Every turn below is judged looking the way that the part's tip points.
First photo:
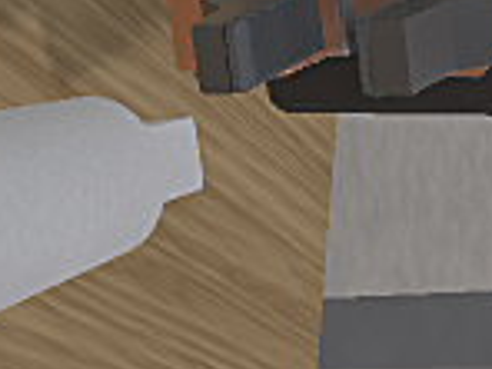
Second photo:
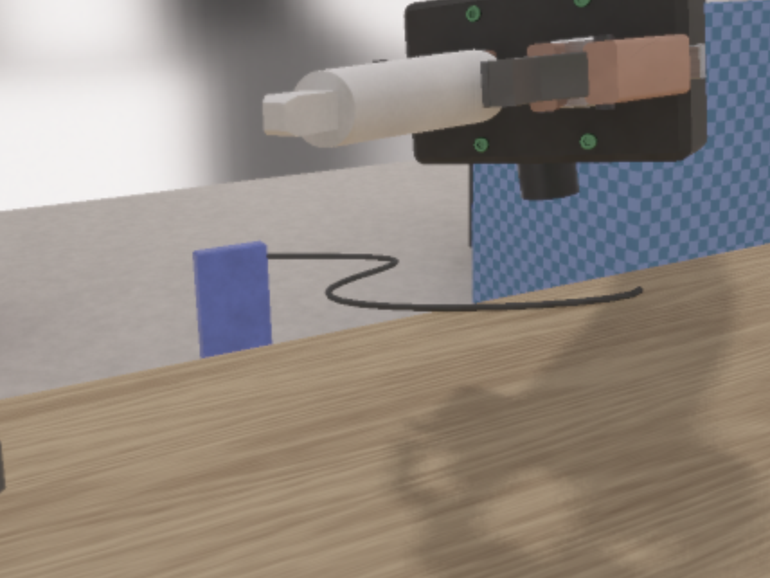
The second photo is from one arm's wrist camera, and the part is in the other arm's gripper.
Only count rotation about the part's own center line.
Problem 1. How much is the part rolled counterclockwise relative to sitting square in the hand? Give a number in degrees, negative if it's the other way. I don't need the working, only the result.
5
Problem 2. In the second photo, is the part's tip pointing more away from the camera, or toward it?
Toward
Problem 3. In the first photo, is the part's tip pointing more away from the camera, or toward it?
Away
